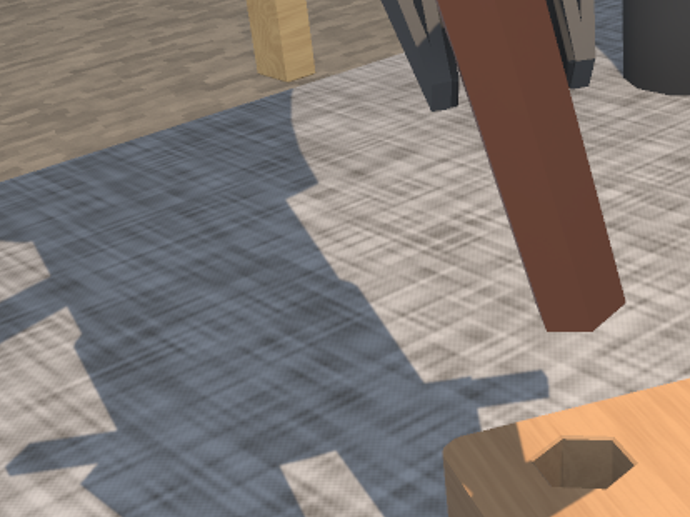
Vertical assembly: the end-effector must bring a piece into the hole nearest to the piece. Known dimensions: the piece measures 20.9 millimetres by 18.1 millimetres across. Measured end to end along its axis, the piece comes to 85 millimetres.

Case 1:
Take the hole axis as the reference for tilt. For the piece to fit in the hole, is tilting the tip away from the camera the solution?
No
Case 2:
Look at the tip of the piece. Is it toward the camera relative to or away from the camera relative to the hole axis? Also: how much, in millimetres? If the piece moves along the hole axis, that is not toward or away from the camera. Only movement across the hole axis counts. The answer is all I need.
1 mm toward
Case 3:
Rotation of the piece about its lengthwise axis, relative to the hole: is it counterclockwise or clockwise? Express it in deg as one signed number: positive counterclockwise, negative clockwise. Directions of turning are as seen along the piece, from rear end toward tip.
-11.1
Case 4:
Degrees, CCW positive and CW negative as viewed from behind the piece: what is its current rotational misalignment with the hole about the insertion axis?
-11.1°
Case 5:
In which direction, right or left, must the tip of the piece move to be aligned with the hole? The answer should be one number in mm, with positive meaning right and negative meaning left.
0
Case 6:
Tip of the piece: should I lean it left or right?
Left.
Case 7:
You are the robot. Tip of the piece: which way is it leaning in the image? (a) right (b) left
a
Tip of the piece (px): (581, 307)
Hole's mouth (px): (583, 461)
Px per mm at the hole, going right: 4.2
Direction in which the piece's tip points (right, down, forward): [0.30, 0.67, 0.68]
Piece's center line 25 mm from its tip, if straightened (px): (579, 199)
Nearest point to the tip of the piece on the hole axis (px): (580, 305)
